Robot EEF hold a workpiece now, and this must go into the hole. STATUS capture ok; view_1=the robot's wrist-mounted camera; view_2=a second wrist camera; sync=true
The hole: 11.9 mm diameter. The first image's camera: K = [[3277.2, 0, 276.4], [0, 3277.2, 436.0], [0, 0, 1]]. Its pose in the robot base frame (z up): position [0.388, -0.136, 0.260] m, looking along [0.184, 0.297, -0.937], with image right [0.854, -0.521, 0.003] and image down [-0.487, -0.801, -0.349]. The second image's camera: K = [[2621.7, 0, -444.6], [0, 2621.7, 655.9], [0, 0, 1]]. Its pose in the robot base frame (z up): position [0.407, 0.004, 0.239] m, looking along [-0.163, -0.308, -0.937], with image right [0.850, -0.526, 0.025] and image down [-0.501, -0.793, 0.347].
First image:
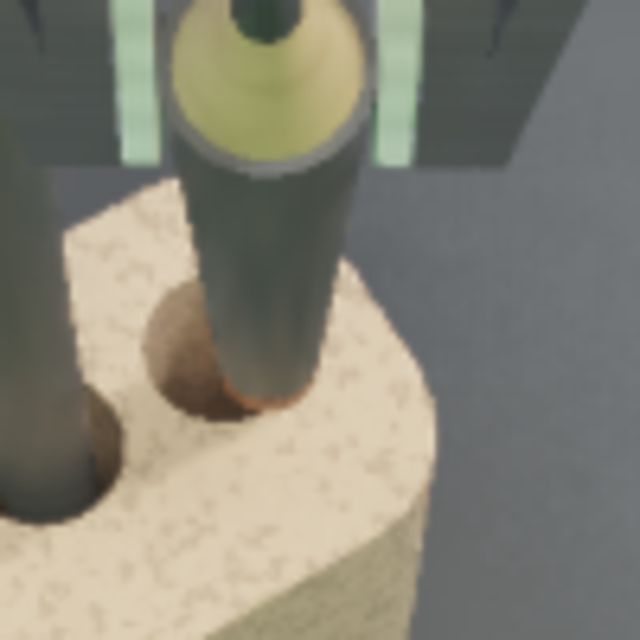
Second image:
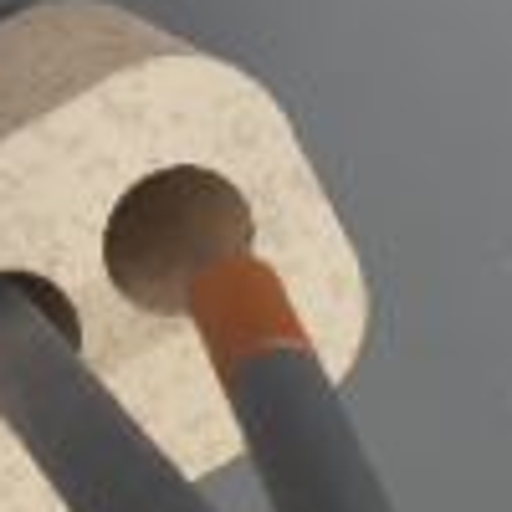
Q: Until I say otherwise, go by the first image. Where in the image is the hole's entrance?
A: (223, 346)
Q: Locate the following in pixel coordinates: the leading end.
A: (268, 363)
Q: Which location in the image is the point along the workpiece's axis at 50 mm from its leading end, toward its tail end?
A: (268, 296)
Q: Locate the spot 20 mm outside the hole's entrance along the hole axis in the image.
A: (220, 234)
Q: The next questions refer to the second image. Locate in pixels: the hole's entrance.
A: (178, 241)
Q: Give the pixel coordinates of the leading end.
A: (231, 289)
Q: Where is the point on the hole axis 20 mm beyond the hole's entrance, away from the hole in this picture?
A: (249, 298)
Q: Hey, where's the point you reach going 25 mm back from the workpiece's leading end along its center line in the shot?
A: (315, 472)
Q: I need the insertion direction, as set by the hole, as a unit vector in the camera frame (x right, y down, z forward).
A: [-0.02, -0.35, 0.94]
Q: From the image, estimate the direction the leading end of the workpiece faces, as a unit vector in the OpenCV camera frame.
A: [-0.03, -0.61, 0.79]
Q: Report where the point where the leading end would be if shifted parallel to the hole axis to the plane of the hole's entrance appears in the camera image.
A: (217, 278)
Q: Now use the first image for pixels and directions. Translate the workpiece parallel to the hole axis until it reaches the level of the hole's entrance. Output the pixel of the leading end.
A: (268, 384)
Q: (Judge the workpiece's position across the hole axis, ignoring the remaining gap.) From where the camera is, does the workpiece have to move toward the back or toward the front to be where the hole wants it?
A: back
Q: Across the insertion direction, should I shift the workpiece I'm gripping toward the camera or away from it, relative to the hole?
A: I should shift it away from the camera.
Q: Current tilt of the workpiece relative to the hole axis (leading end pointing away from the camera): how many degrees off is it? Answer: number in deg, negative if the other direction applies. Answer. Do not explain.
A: +17
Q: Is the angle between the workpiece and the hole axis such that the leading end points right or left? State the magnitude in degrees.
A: 0 deg
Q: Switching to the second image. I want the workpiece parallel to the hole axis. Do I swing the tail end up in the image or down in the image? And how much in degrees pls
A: Up, 17 deg
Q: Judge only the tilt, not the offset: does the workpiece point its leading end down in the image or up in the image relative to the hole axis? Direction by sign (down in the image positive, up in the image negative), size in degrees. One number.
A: -17
